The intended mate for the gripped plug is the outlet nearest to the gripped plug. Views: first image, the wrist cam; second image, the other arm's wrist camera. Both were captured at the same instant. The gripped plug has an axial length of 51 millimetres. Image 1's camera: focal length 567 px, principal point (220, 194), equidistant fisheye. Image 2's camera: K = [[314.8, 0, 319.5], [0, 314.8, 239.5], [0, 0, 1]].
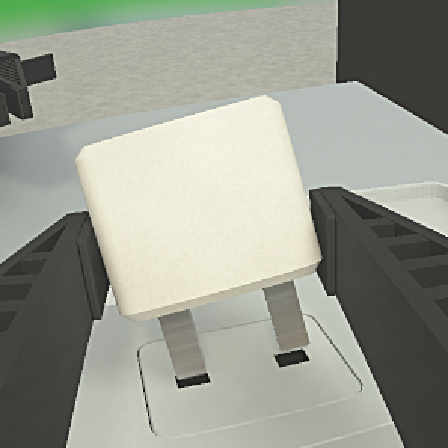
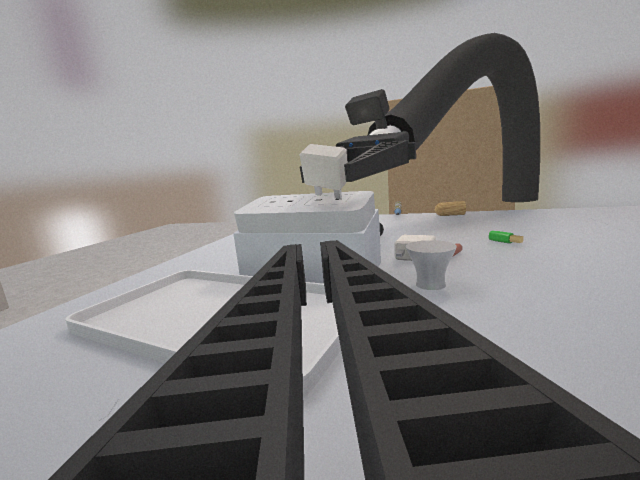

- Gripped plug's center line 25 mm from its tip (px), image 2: (325, 175)
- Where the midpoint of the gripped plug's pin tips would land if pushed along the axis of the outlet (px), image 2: (328, 199)
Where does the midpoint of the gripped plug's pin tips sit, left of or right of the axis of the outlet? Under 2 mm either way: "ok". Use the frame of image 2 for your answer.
ok
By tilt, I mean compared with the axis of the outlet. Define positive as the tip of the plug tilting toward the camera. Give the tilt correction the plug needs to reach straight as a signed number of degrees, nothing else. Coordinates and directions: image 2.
19.7
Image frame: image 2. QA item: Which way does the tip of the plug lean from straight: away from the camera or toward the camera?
The tip leans 19.7° away from the camera.
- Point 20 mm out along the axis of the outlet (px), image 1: (236, 288)
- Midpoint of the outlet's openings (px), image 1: (242, 368)
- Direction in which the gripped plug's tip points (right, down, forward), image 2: [0.13, 0.74, 0.67]
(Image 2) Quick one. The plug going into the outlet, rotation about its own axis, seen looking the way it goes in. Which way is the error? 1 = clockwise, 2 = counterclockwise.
1
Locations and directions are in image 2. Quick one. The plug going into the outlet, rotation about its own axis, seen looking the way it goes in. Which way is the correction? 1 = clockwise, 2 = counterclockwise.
2
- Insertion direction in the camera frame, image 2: [0.14, 0.92, 0.38]
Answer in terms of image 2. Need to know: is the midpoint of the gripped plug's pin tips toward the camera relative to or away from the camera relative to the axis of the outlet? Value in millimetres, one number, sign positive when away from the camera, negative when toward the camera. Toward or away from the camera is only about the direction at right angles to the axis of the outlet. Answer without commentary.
1.4
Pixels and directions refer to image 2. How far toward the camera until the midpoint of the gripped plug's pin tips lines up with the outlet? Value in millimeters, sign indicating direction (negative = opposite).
1.4
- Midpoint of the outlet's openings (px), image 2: (328, 199)
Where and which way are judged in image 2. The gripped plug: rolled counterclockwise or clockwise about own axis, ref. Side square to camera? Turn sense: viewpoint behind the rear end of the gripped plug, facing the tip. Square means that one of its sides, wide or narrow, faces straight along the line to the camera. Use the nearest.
Clockwise
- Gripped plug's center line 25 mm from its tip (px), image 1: (211, 248)
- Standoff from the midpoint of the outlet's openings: 3.0 mm
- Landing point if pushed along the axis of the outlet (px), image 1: (244, 372)
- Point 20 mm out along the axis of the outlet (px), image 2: (325, 180)
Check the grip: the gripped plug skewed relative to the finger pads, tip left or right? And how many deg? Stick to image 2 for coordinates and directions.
10.0° left
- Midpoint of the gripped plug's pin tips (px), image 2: (328, 196)
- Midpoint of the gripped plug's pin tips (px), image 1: (243, 361)
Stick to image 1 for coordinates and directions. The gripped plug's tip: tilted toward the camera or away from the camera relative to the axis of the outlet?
Toward
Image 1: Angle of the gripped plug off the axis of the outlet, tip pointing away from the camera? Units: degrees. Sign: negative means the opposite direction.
-16.5
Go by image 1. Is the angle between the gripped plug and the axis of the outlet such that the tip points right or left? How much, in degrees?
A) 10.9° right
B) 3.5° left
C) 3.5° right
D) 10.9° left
A
